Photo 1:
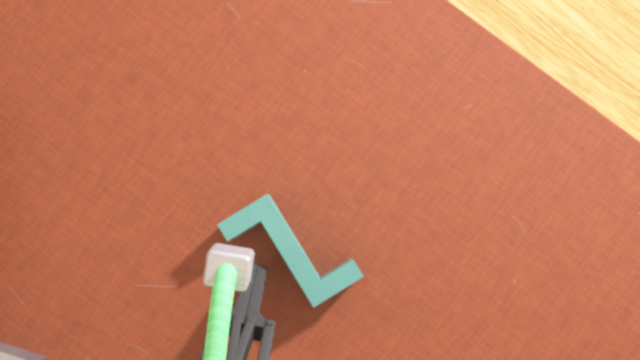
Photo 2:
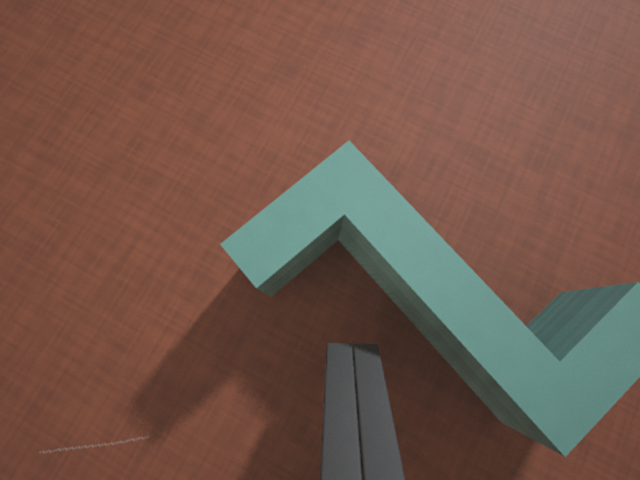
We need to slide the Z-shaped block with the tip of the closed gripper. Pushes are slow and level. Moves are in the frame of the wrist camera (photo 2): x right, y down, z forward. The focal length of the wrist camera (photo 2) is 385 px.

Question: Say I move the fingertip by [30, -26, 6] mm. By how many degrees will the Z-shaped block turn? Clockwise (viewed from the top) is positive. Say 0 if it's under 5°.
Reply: 0
